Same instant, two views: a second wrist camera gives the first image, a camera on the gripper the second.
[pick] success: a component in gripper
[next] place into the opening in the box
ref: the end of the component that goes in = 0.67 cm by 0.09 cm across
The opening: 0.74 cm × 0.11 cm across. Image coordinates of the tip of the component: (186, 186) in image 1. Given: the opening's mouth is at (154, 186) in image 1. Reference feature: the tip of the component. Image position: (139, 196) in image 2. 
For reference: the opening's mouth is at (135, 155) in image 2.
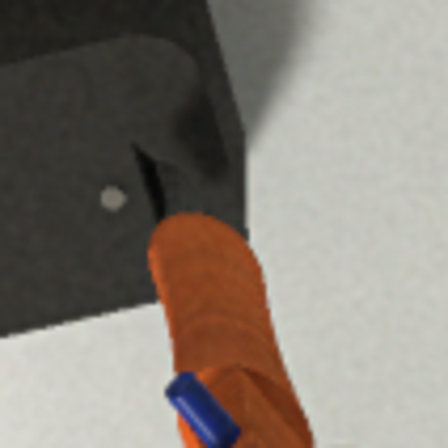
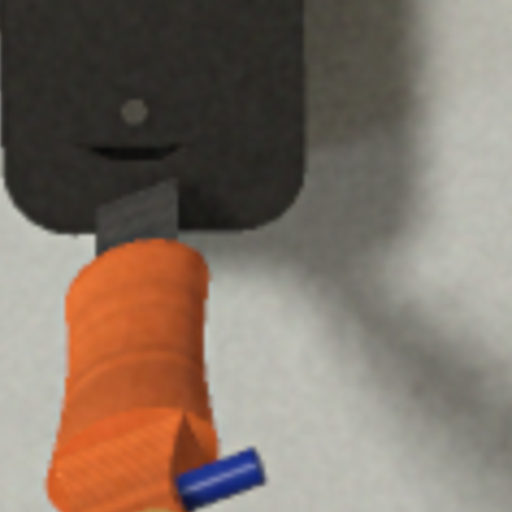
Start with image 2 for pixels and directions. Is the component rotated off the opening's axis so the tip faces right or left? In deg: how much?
3 degrees left
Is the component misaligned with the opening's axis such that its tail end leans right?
yes
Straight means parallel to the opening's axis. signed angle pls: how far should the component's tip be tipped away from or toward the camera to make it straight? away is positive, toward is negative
+7°
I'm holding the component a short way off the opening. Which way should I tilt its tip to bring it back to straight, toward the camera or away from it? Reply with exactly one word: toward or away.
away
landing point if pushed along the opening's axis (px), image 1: (187, 175)
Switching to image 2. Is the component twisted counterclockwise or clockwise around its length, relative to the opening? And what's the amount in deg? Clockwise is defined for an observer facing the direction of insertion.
21 degrees counterclockwise
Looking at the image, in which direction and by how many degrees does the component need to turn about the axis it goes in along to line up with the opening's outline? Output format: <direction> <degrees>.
clockwise 21
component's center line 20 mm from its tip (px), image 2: (136, 317)
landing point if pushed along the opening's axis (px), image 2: (140, 189)
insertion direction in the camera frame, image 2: [-0.02, -0.14, 0.99]
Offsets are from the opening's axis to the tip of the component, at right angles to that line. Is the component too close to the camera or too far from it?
Too far
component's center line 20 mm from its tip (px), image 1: (213, 297)
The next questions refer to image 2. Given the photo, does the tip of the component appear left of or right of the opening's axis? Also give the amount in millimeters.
0.8 mm right
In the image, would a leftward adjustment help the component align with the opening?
Yes
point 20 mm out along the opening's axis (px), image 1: (144, 312)
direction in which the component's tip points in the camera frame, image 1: [-0.12, -0.27, 0.96]
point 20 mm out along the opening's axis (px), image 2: (121, 232)
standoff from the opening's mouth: 2.0 mm
